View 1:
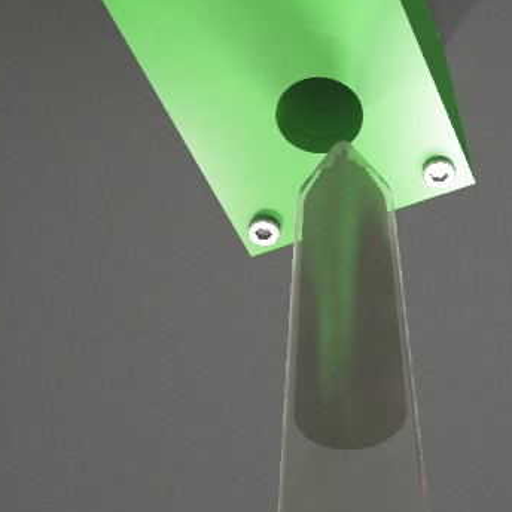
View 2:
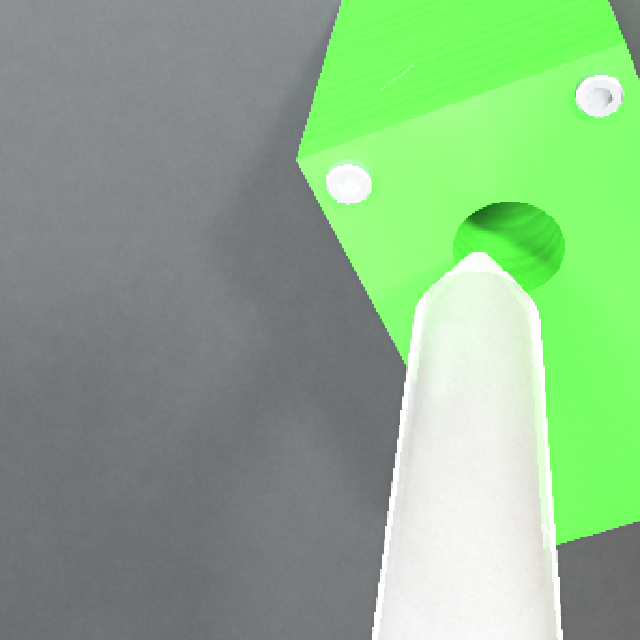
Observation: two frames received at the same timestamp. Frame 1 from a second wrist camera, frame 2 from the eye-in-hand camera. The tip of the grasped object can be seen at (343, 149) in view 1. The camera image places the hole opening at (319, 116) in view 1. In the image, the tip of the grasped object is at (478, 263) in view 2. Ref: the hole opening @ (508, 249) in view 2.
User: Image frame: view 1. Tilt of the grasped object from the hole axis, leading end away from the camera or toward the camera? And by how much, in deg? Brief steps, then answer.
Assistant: Leading end at (343, 149)
50 mm back along its center line: (350, 413)
If it were straight, that would be at (332, 392)
The difference has a component of 21.3 px away from the camera
At about 6.26 px/mm, that's 21.3 / 6.26 = 3.4 mm
Its back end leans asin(3.4 / 50) = 4° that way, so its leading end points toward the camera
Answer: 4 degrees toward
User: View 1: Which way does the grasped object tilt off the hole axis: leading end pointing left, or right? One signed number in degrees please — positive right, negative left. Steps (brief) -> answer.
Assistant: Leading end at (343, 149)
50 mm back along its center line: (350, 413)
If it were straight, that would be at (332, 392)
The difference has a component of 20.0 px right
At about 8.7 px/mm, that's 20.0 / 8.7 = 2.3 mm
Its back end leans asin(2.3 / 50) = 3° that way, so its leading end points left
Answer: -3
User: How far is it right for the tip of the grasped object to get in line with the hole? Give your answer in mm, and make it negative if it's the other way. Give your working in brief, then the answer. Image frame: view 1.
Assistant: Leading end at (343, 149), hole at (319, 116)
Gap along the axis ≈ 7.1 mm
Pushed straight in, it lands at (344, 128)
Its miss has a component of 25.7 px right
Scale that way ≈ 5.45 px/mm
Offset = 25.7 / 5.45 = 4.7 mm
Answer: -4.7
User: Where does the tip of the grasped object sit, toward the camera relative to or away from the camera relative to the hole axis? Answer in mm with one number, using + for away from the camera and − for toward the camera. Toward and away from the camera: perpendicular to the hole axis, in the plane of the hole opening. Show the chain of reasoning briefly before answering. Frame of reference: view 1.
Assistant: View 1: leading end at (343, 149), hole at (319, 116)
View 2: leading end at (478, 263), hole at (508, 249)
Let g be the gap along the axis, d the offset away from view 1's camera, and s the offset to the right in view 1
s ≈ 4.7 mm
In view 1 it looks 5.4 mm out along the axis: 0.51 g + 0.86 d - 0.03 s = 5.4
In view 2 it looks 1.6 mm out along the axis: 0.58 g - 0.8 d - 0.14 s = 1.6
Solving: g = 7.0 mm, d = 2.3 mm
Answer: +2.3
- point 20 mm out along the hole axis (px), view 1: (312, 180)
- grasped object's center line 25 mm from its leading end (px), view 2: (474, 386)
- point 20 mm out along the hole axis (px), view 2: (517, 344)
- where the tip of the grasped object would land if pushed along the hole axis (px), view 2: (477, 233)
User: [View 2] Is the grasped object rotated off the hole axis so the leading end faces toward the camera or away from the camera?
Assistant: away
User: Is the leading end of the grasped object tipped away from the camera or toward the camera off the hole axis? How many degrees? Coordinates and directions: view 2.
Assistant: 4 degrees away
